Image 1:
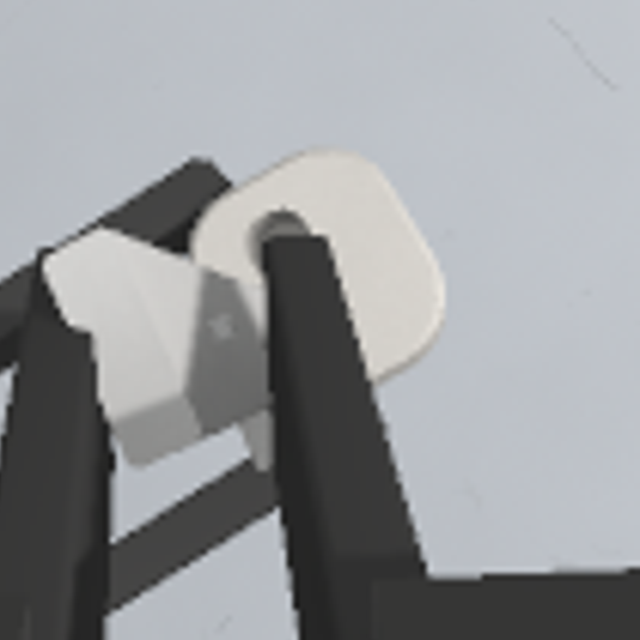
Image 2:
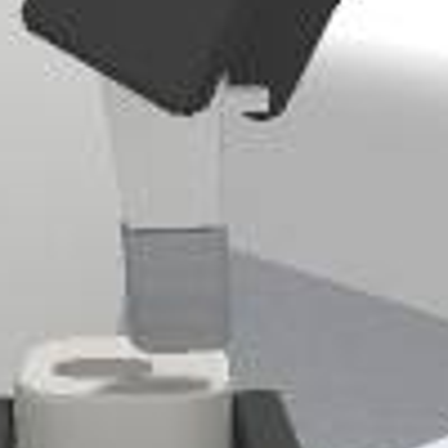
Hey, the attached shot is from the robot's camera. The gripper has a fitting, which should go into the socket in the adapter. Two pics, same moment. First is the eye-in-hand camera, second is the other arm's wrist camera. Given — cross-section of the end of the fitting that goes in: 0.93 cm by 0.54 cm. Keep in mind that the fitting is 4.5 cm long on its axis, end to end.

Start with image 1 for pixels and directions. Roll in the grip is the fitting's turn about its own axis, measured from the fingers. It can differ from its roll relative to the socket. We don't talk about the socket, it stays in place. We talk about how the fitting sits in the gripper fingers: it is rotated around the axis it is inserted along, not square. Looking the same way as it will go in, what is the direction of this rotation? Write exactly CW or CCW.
CCW
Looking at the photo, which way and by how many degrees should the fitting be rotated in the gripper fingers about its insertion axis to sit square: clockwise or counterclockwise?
clockwise, 23°
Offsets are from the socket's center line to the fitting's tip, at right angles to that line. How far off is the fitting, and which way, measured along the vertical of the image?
7 mm toward the bottom
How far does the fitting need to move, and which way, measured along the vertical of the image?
7 mm toward the top
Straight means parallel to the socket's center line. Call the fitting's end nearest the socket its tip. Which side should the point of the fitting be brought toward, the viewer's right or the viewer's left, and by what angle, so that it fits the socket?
The viewer's left, 11°
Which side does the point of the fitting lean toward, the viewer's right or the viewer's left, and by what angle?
The viewer's right, 11°
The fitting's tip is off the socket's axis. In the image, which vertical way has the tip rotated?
Up
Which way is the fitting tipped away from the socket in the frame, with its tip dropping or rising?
rising
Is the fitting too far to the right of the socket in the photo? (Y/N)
Y
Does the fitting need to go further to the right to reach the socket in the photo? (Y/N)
N
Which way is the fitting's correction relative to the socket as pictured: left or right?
Left
